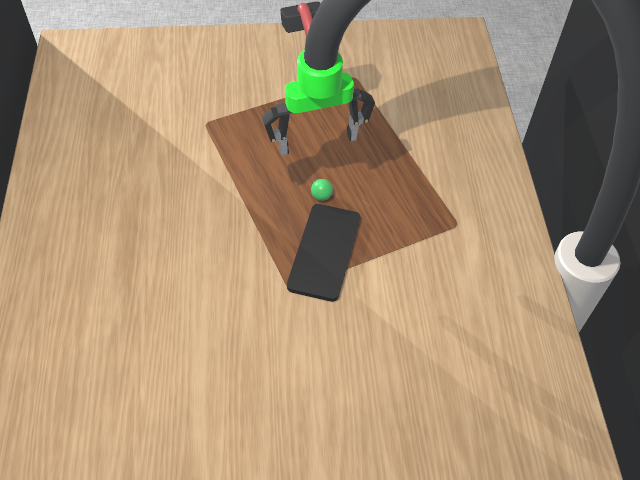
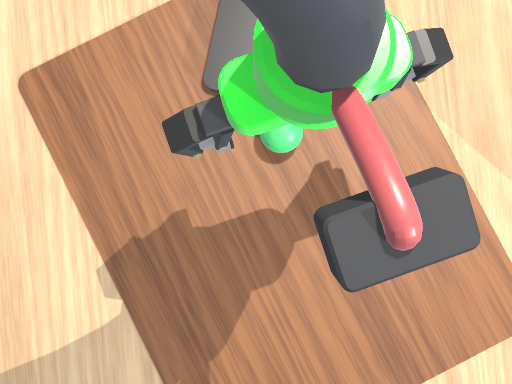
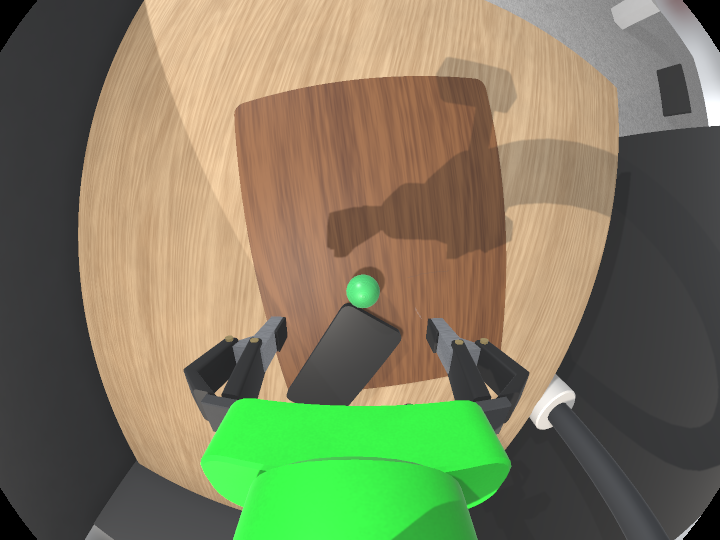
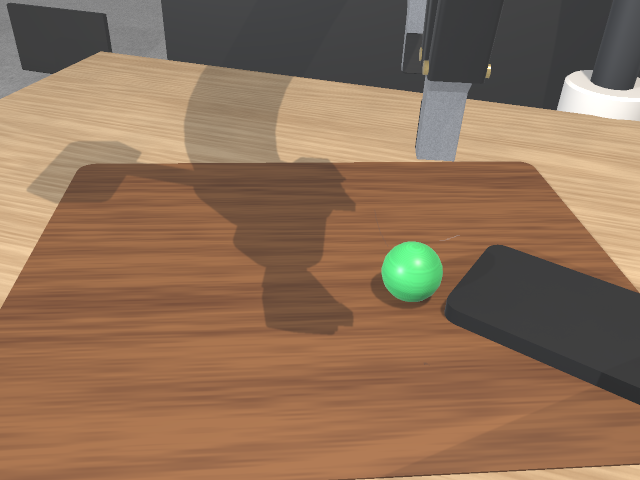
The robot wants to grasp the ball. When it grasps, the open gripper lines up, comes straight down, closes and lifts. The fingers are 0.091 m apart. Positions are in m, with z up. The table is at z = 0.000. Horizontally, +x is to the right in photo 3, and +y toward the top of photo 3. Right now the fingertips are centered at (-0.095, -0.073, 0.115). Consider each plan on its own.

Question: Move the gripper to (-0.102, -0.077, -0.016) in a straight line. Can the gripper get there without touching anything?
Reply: No

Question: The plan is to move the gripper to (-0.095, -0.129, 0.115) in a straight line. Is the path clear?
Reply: Yes

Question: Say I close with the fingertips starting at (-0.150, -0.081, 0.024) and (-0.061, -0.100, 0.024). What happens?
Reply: It slips out as the fingers close.

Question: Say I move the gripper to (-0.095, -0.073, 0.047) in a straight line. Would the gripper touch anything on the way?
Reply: No

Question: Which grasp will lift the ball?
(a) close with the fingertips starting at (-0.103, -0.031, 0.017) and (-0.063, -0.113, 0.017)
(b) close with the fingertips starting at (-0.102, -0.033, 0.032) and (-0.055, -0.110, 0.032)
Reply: (a)

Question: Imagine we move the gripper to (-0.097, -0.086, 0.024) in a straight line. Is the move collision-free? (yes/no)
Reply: yes

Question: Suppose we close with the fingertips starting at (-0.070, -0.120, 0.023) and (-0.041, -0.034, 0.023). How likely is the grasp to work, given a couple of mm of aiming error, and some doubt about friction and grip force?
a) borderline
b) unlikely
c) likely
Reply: b

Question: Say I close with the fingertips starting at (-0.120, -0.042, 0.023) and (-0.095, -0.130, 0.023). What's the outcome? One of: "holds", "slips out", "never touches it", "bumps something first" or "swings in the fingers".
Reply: slips out

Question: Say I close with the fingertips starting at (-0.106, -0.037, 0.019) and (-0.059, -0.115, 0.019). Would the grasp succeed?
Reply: Yes
